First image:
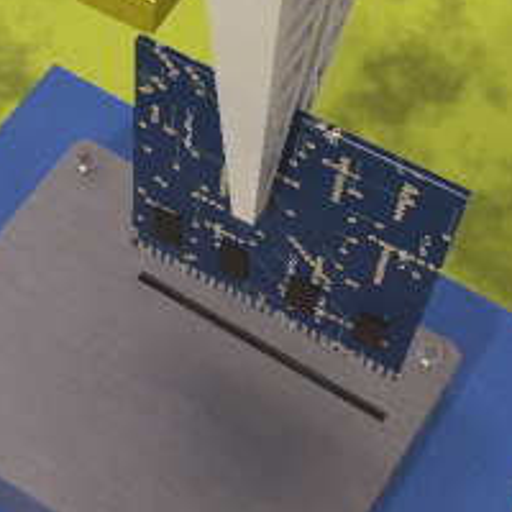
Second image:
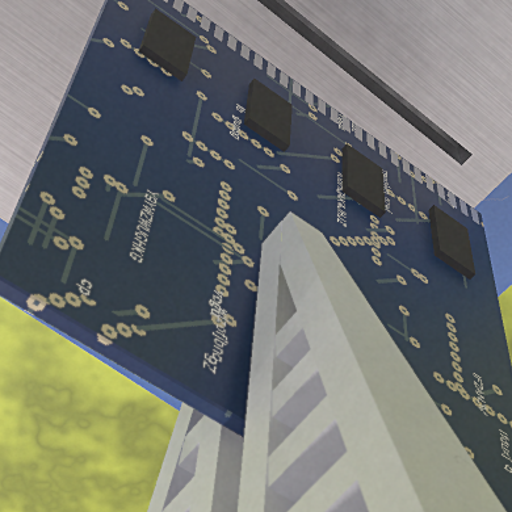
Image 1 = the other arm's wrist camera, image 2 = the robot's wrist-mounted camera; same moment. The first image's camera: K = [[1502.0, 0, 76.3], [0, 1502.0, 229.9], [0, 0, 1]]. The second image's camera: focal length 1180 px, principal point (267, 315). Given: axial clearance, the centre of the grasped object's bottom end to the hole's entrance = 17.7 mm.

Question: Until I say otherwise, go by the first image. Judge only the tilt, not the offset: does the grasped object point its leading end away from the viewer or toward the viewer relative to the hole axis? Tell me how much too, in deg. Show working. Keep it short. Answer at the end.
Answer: Leading end at (261, 308)
50 mm back along its center line: (286, 174)
If it were straight, that would be at (292, 164)
The difference has a component of 11.0 px toward the viewer
At about 5.0 px/mm, that's 11.0 / 5.0 = 2.2 mm
Its tail end leans asin(2.2 / 50) = 3° that way, so its leading end points away from the viewer
So: away, 3°
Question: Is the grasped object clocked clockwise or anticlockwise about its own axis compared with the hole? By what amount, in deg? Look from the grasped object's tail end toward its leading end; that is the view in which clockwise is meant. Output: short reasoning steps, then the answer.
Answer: Across its leading end, its midline runs from (137, 244) to (392, 377)
Matched to the hole, that would run from (141, 239) to (389, 382)
So it's rolled about 3° anticlockwise
So: anticlockwise, 3°
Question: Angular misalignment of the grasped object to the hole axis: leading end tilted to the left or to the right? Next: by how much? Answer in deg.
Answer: right, 1°
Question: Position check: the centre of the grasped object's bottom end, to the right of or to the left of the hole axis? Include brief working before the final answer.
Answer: Leading end at (261, 308), hole at (258, 344)
Gap along the axis ≈ 17.7 mm
Pushed straight in, it lands at (253, 350)
Its miss has a component of 4.3 px to the left
Scale that way ≈ 4.95 px/mm
Offset = 4.3 / 4.95 = 0.9 mm
So: left
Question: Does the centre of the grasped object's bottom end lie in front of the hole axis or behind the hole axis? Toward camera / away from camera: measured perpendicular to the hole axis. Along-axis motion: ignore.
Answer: in front
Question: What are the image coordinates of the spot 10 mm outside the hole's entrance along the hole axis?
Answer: (263, 321)
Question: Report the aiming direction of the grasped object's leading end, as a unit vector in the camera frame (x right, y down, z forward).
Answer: [0.03, 0.49, 0.87]
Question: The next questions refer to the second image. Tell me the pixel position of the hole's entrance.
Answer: (318, 39)
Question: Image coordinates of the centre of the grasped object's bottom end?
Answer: (310, 98)
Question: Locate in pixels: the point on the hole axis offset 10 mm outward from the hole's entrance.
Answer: (320, 66)
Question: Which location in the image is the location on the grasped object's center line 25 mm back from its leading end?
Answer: (306, 195)
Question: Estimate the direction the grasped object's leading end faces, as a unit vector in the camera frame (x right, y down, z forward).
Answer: [0.04, -0.58, 0.81]
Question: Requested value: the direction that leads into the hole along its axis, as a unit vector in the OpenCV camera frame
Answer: [0.02, -0.55, 0.83]
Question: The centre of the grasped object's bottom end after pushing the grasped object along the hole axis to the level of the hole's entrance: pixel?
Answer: (308, 48)
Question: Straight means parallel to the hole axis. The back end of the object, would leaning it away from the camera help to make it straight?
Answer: No
